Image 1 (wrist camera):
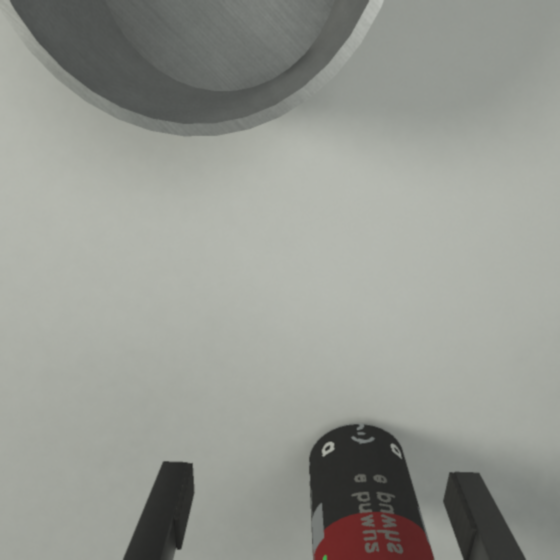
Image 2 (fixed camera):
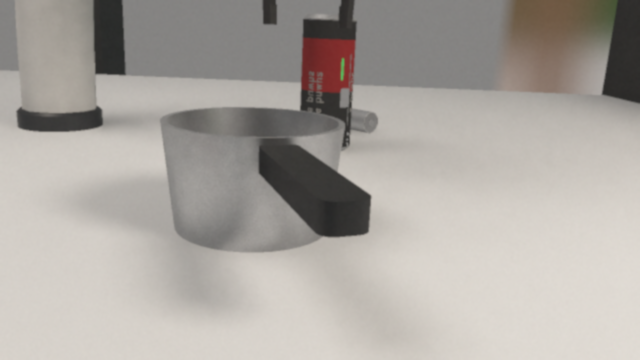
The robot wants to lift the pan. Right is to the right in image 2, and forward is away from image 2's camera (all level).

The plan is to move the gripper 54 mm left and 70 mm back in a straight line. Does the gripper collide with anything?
No.
